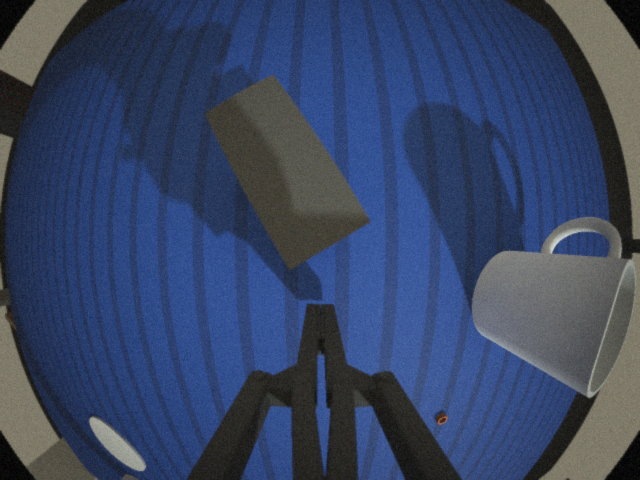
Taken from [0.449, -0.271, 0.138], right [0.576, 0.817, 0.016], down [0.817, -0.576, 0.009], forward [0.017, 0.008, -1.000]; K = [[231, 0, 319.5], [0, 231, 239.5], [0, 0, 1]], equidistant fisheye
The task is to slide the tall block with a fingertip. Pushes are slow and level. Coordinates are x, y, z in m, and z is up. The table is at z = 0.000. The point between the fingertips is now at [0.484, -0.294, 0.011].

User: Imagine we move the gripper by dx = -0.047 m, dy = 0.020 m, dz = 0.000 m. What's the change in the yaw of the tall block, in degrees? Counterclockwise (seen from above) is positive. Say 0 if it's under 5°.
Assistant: 0

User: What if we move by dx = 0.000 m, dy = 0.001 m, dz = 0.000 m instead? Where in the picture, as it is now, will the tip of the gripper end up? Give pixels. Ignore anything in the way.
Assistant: [320, 311]

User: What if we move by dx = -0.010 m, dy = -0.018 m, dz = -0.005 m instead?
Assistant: [286, 311]
